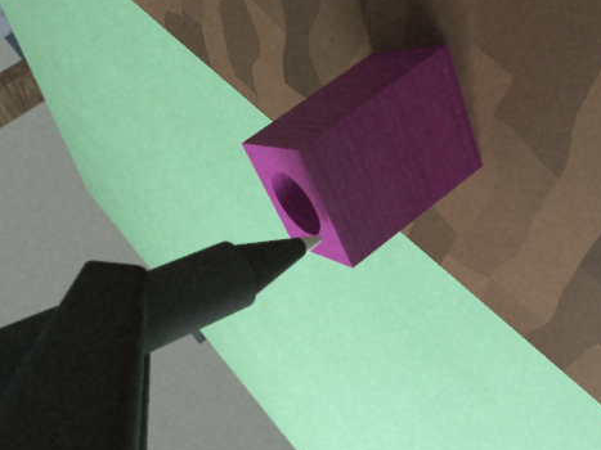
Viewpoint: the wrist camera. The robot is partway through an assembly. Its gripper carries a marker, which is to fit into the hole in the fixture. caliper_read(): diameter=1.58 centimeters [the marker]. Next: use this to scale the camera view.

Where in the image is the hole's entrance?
(295, 204)

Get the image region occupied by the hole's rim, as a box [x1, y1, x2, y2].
[271, 171, 320, 235]

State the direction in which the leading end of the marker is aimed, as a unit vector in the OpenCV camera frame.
[0.78, -0.39, 0.49]

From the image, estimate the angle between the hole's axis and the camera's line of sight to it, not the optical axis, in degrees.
69 deg

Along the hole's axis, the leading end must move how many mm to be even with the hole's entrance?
3.3 mm

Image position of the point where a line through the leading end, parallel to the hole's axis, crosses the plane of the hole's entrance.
(329, 230)

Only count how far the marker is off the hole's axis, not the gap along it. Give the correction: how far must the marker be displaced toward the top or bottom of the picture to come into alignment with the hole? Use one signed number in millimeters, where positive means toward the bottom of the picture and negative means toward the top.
-10.6 mm

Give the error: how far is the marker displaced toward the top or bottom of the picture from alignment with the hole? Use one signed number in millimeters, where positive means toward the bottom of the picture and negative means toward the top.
+10.6 mm

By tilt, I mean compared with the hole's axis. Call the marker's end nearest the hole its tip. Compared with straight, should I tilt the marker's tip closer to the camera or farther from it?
Closer to the camera.

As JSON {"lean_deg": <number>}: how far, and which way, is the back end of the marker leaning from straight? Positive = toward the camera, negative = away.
{"lean_deg": 17}

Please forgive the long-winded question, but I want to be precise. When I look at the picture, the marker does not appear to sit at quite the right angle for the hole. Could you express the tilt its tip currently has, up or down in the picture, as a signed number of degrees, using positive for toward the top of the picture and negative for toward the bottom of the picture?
-12°

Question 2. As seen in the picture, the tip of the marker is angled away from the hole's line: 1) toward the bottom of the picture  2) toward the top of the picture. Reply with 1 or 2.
1

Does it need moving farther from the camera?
Yes.
